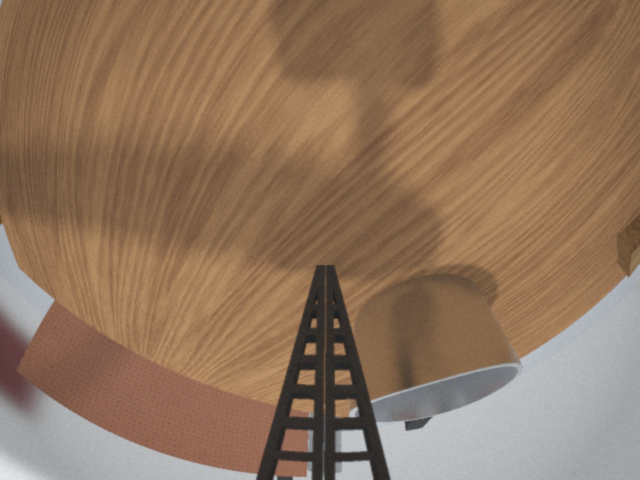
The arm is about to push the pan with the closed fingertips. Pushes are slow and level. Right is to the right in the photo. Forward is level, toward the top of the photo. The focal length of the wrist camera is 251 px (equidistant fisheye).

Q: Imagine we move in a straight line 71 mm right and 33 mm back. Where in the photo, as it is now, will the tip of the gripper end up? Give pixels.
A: (436, 304)

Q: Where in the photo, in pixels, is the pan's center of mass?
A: (426, 355)

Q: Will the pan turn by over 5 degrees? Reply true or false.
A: true
